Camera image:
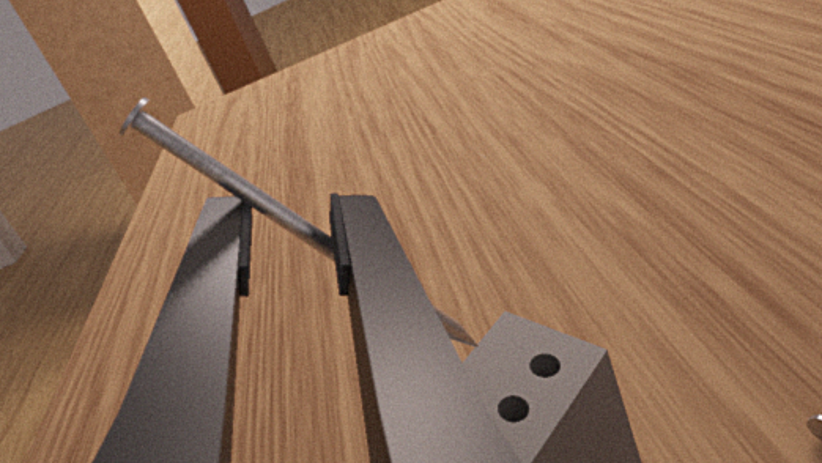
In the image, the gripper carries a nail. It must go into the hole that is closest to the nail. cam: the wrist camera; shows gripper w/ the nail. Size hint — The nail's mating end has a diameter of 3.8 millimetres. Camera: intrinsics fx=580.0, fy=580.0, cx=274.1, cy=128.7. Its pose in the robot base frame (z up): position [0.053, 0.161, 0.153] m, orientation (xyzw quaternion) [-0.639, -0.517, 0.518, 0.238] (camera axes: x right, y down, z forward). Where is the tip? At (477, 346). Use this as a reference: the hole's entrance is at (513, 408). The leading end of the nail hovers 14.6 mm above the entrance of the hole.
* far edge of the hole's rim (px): (507, 396)
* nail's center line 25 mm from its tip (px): (372, 275)
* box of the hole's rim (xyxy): [497, 395, 529, 422]
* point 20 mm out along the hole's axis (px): (483, 336)
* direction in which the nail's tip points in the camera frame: [0.83, 0.56, 0.05]
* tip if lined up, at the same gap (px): (492, 356)
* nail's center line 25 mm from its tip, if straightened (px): (436, 247)
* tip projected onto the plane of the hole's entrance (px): (498, 397)
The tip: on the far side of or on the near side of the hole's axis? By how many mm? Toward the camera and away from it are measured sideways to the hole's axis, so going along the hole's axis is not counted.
3.4 mm to the far side
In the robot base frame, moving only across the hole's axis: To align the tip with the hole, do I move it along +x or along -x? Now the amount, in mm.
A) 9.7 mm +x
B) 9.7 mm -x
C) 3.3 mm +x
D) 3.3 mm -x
C
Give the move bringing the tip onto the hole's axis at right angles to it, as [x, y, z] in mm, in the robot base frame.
[3.3, 2.0, 0.0]
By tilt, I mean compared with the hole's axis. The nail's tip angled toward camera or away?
toward
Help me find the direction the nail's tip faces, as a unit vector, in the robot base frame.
[0.12, 0.54, -0.83]
